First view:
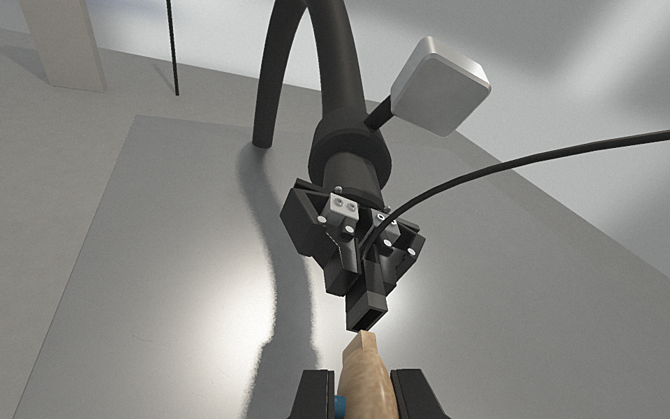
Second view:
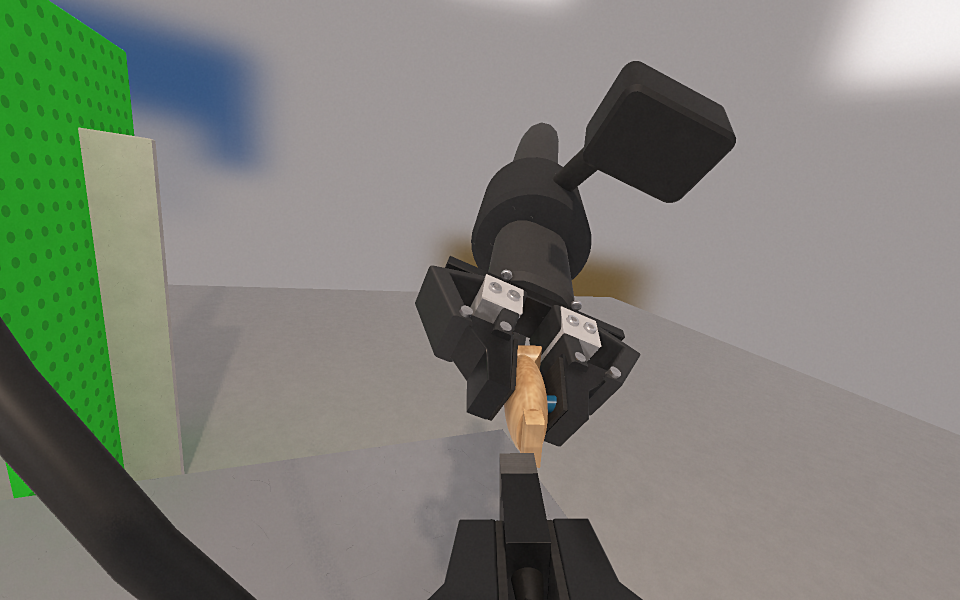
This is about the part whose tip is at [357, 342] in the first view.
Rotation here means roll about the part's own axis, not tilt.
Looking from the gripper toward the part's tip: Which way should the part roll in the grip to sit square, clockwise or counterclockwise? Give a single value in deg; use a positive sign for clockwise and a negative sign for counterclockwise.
-22
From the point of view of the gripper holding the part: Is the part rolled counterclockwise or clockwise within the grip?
Clockwise
